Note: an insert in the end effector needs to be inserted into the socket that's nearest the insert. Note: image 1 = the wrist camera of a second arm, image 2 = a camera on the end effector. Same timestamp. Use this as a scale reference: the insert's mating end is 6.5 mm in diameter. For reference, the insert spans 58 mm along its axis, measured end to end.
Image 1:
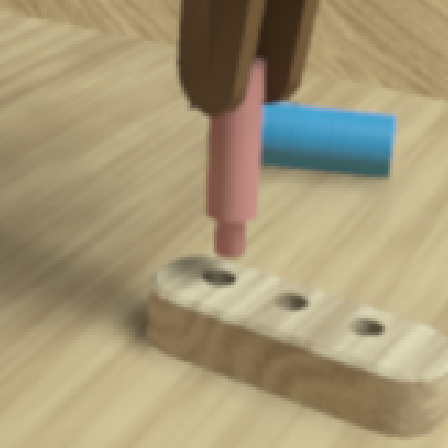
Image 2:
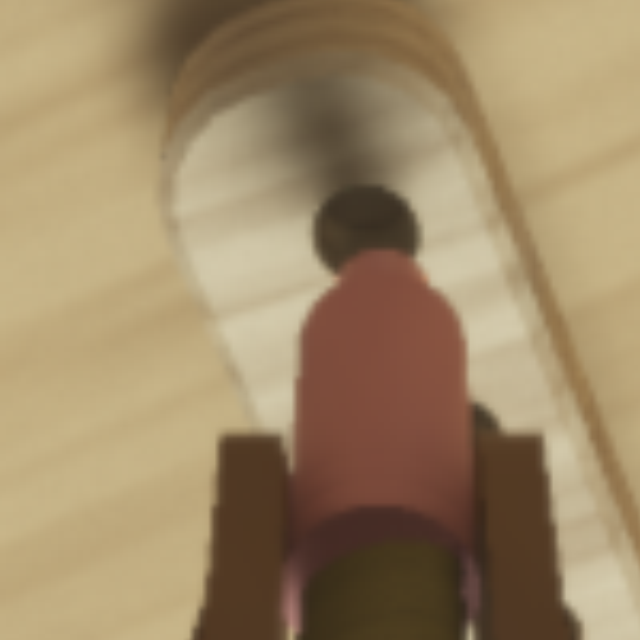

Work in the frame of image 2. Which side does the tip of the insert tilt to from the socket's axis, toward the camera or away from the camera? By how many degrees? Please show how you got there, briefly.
Tip at [382, 292]
30 mm back along its center line: [381, 499]
If it were straight, that would be at [383, 516]
The difference has a component of 16.1 px toward the camera
At about 15.26 px/mm, that's 16.1 / 15.26 = 1.1 mm
Its tail end leans asin(1.1 / 30) = 2° that way, so its tip points away from the camera
=> away, 2°

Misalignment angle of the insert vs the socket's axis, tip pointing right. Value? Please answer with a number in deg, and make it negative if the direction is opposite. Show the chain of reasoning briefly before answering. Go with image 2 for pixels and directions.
Tip at [382, 292]
30 mm back along its center line: [381, 499]
If it were straight, that would be at [383, 516]
The difference has a component of 2.0 px left
At about 17.46 px/mm, that's 2.0 / 17.46 = 0.1 mm
Its tail end leans asin(0.1 / 30) = 0° that way
=> 0

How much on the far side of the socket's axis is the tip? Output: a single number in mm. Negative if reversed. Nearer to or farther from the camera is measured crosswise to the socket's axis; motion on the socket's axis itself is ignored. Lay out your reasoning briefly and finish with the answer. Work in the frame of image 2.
Image 2: tip at [382, 292], socket at [365, 235]
Image 1: tip at [229, 252], socket at [219, 277]
Let g be the gap along the axis, d the offset away from image 2's camera, and s the offset to the right in image 2
s ≈ 1.1 mm
In image 2 it looks 3.7 mm out along the axis: 0.41 g + 0.91 d - 0.01 s = 3.7
In image 1 it looks 5.4 mm out along the axis: 0.89 g - 0.35 d + 0.3 s = 5.4
Solving: g = 6.2 mm, d = 1.3 mm
=> 1.3

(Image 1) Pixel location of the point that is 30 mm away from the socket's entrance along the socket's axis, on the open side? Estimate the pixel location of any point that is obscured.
[228, 145]

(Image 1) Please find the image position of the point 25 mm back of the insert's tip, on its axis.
[234, 139]

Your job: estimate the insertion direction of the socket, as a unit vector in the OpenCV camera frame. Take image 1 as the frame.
[-0.06, 0.91, 0.41]

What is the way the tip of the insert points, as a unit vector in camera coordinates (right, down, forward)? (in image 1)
[-0.03, 0.92, 0.39]

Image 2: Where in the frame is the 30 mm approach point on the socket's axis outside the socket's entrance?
[363, 444]

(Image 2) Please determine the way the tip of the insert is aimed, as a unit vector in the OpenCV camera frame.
[0.01, -0.39, 0.92]

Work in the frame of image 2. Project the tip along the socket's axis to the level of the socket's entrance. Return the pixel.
[382, 253]

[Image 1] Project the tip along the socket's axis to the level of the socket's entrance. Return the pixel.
[227, 279]
